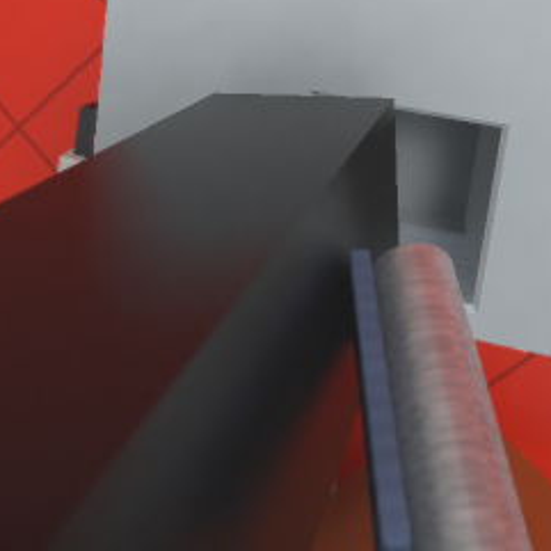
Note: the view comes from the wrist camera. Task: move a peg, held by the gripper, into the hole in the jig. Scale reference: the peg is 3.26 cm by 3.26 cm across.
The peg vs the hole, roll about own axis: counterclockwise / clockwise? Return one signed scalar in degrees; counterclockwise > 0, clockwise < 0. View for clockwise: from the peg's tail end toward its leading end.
10
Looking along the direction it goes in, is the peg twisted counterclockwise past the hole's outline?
Yes.
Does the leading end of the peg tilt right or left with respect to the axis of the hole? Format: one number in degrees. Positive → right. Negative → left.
6
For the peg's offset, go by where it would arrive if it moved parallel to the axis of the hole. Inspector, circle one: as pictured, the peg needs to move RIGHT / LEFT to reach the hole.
Right
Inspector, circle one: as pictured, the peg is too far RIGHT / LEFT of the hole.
Left
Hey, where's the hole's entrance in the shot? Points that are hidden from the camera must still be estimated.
(393, 202)
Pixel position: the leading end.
(304, 187)
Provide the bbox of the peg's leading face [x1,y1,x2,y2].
[214, 93, 400, 287]
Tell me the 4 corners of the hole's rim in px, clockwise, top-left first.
(314, 96), (502, 129), (472, 308), (291, 269)
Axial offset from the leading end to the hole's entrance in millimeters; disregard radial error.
5 mm
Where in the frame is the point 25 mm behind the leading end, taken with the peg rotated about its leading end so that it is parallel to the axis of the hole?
(265, 260)
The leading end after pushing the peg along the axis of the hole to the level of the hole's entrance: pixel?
(310, 177)
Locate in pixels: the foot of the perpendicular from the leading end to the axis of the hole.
(391, 214)
